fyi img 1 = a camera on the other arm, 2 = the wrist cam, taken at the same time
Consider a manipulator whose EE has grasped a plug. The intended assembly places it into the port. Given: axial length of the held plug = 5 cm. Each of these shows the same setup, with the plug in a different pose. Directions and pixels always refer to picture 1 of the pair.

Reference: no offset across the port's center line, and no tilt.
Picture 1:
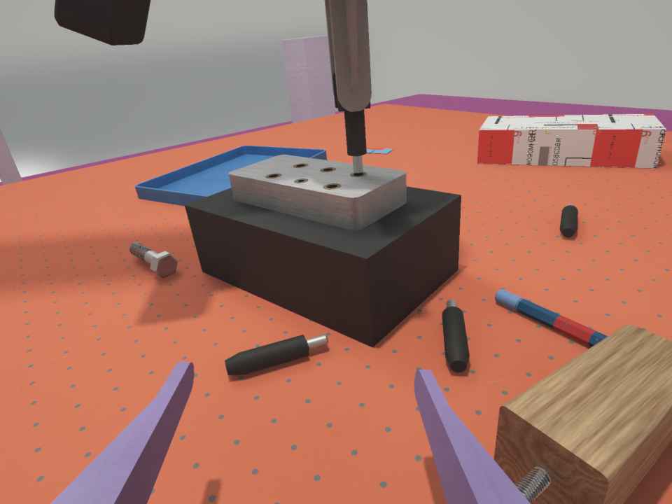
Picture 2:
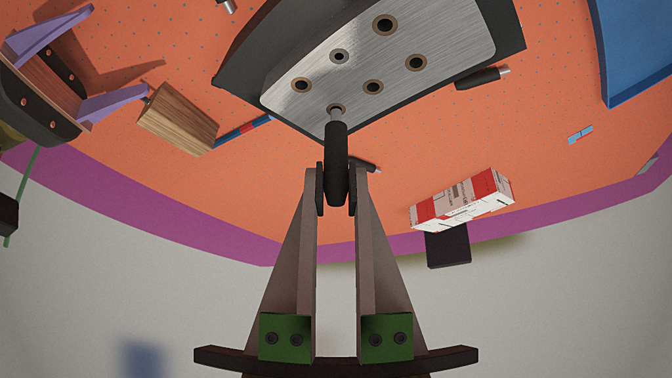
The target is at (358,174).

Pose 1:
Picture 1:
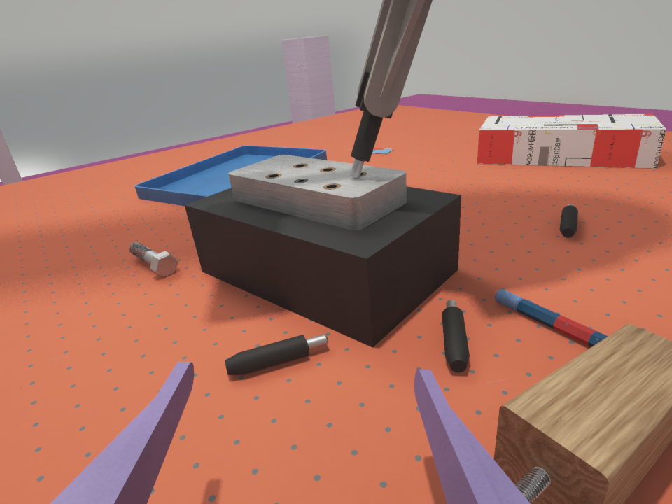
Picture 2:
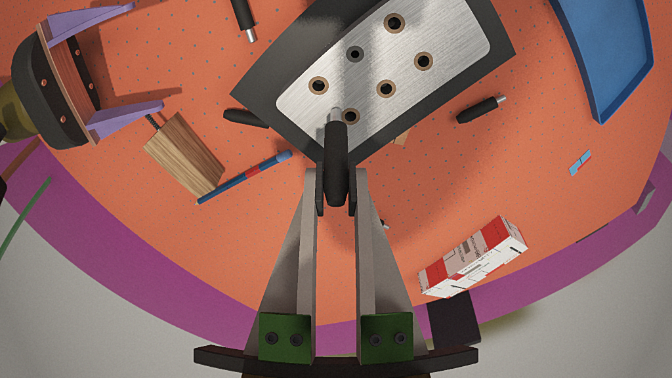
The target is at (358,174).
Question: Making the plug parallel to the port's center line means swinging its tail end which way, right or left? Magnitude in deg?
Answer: Left, 21°
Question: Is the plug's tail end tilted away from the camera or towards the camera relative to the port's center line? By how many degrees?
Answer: Away, 2°
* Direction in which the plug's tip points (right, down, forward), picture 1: [-0.27, 0.87, 0.41]

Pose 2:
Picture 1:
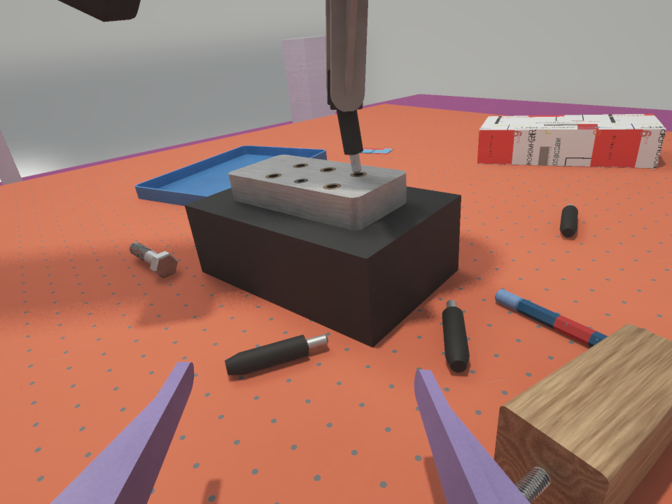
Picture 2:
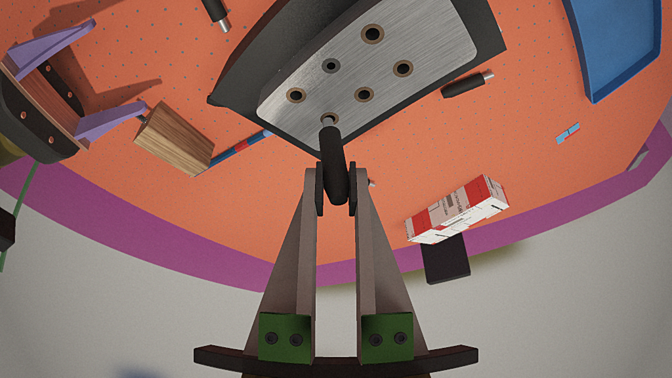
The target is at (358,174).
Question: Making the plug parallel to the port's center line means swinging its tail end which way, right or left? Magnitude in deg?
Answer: Right, 6°
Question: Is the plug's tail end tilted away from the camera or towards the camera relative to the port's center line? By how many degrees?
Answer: Away, 2°
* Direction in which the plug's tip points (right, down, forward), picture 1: [0.19, 0.89, 0.41]

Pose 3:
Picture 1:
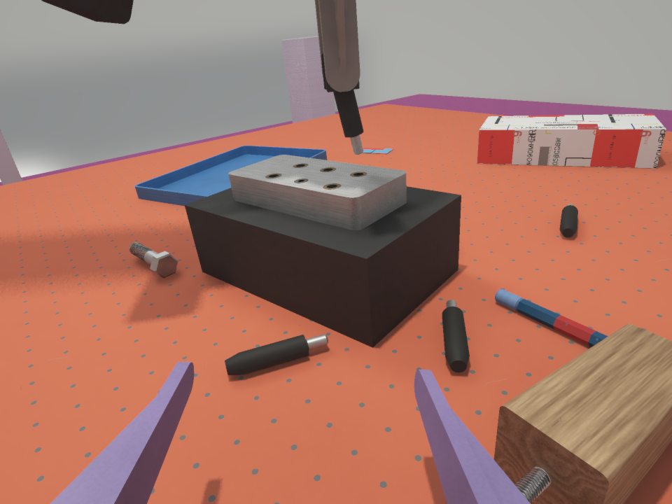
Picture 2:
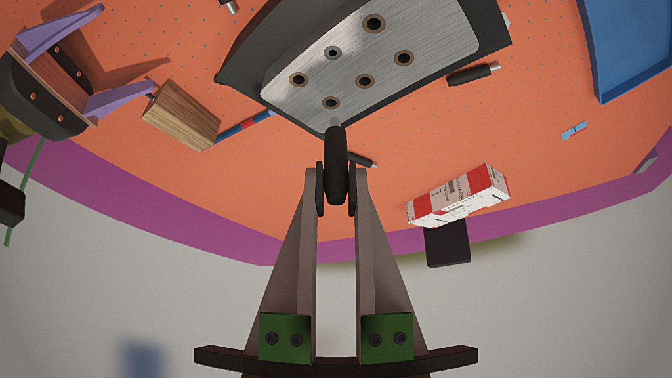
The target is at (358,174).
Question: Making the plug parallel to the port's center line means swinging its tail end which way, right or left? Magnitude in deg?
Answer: Right, 10°
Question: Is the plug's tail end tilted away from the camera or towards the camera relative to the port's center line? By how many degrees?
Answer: Towards, 1°
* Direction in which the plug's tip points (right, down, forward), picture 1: [0.26, 0.85, 0.46]
